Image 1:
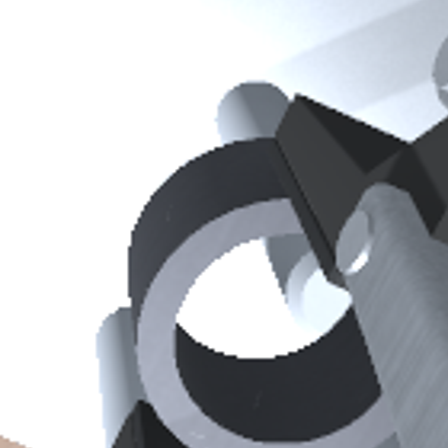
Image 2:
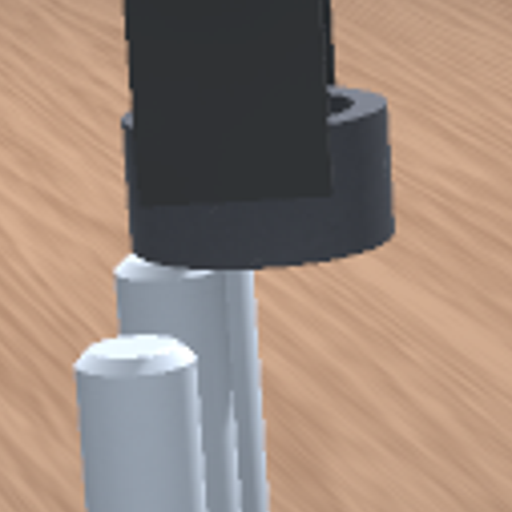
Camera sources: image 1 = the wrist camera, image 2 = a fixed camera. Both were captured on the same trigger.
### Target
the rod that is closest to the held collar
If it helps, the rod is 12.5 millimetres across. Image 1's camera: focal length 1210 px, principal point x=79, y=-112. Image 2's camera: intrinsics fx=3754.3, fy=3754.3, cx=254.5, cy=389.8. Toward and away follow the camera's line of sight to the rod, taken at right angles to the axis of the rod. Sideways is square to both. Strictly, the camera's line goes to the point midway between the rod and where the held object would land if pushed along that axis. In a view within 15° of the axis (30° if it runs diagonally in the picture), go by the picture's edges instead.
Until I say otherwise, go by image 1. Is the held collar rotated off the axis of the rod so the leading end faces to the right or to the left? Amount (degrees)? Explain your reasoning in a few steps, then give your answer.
Leading end at x=260, y=264
10 mm back along its center line: x=278, y=313
If it were straight, that would be at x=278, y=312
The difference has a component of 0.8 px to the left
At about 9.82 px/mm, that's 0.8 / 9.82 = 0.1 mm
Its back end leans asin(0.1 / 10) = 1° that way, so its leading end points to the right
Answer: 1° right

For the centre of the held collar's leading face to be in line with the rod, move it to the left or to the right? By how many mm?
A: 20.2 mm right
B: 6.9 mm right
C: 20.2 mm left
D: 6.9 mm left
B

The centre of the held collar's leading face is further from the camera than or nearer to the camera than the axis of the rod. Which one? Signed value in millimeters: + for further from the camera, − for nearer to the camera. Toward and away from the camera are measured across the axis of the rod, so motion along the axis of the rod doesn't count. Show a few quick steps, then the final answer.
Image 1: leading end at x=260, y=264, rod at x=343, y=299
Image 2: leading end at x=262, y=241, rod at x=168, y=255
Let g be the gap along the axis, d the offset away from image 1's camera, and s the offset to the right in image 1
s ≈ -6.9 mm
In image 1 it looks -6.8 mm out along the axis: 0.53 g + 0.85 d + 0.04 s = -6.8
In image 2 it looks 0.7 mm out along the axis: 0.98 g + 0.16 d - 0.15 s = 0.7
Solving: g = 1.0 mm, d = -8.3 mm
Answer: -8.3
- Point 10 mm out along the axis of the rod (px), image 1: x=367, y=348
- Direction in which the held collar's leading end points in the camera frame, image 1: [-0.03, -0.19, 0.98]
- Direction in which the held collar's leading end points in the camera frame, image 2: [0.07, 0.97, 0.24]
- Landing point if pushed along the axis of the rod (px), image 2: x=263, y=250
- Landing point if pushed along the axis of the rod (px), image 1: x=259, y=260
